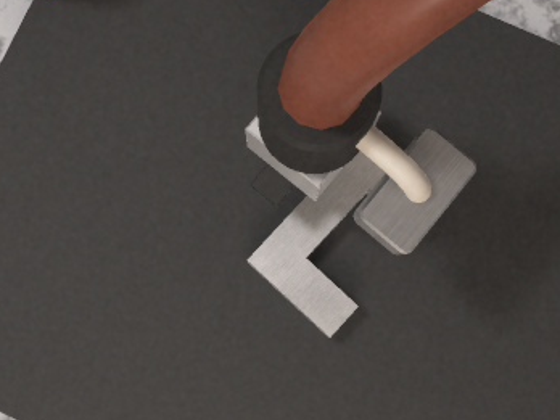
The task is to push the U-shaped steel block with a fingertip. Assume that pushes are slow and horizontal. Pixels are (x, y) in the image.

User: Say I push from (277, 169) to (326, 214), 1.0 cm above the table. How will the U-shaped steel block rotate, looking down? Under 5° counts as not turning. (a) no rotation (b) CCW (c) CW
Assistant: a
